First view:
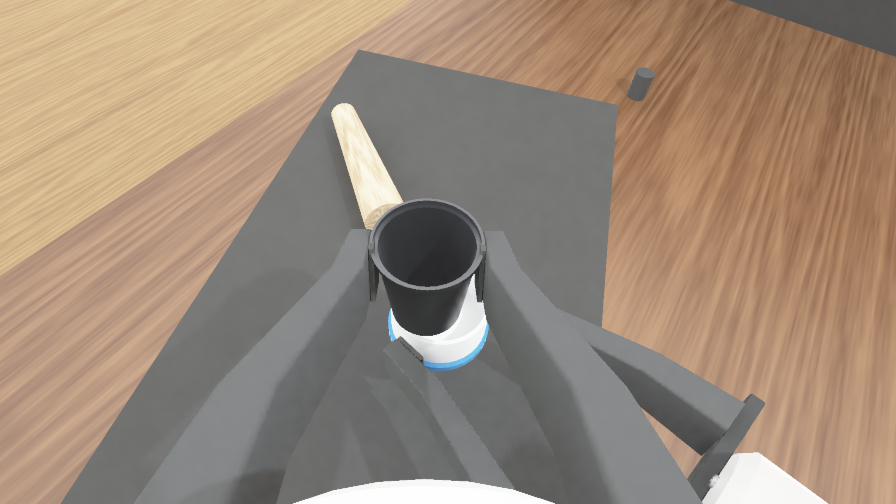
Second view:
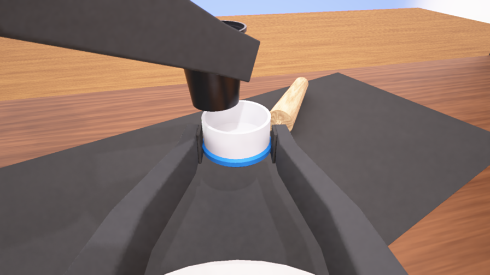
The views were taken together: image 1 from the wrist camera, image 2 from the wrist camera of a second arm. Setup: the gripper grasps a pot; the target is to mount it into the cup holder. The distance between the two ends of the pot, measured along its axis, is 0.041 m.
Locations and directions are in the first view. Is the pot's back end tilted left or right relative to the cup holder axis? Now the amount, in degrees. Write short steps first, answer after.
Tip at (426, 305)
30 mm back along its center line: (427, 260)
If it were straight, that would be at (429, 260)
The difference has a component of 2.2 px left
At about 2.87 px/mm, that's 2.2 / 2.87 = 0.8 mm
Its back end leans asin(0.8 / 30) = 2° that way, so its tip points right
Answer: 2° left

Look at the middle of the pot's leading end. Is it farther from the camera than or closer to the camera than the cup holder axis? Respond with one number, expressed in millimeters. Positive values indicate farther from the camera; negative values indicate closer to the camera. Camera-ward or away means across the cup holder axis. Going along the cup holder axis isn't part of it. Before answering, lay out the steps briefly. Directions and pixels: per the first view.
The first view: tip at (426, 305), cup holder at (441, 298)
The second view: tip at (215, 101), cup holder at (236, 115)
Let g be the gap along the axis, d the offset away from the first view's camera, and s the offset to the right in the first view
s ≈ -5.7 mm
In the first view it looks -3.0 mm out along the axis: 0.52 g + 0.85 d + 0.02 s = -3.0
In the second view it looks 8.8 mm out along the axis: 0.87 g + 0.32 d - 0.36 s = 8.8
Solving: g = 11.6 mm, d = -10.5 mm
Answer: -10.5

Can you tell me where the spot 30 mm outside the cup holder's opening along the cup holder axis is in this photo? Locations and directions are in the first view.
(445, 257)

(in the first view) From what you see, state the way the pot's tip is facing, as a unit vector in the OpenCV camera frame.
[-0.04, 0.59, 0.80]

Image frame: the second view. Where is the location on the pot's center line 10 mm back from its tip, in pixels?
(214, 85)

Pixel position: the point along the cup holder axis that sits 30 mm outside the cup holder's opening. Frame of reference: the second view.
(234, 68)

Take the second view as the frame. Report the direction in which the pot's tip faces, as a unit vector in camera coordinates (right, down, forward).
[0.03, 0.84, 0.54]

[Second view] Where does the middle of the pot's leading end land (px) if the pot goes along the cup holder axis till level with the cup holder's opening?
(217, 118)

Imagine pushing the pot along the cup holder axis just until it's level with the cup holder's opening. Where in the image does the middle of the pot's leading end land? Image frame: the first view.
(425, 319)

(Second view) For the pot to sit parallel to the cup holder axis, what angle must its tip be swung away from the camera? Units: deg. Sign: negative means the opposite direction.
1

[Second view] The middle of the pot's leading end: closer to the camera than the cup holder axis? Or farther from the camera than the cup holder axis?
closer

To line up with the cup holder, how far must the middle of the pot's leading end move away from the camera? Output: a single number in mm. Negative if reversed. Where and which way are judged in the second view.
2.3
